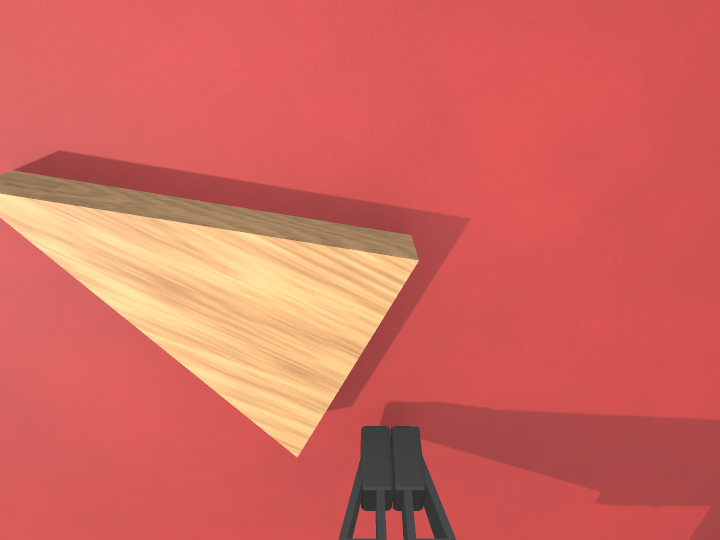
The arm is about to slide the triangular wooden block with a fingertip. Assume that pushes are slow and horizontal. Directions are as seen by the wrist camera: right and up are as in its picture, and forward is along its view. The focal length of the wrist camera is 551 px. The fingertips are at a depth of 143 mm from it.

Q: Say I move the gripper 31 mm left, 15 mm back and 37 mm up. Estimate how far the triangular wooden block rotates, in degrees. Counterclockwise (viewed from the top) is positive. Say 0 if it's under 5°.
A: 0

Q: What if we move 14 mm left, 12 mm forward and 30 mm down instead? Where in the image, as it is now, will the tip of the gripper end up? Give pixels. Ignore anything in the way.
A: [338, 531]

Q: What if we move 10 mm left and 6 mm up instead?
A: [352, 414]

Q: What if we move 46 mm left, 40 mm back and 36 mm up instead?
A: [157, 309]
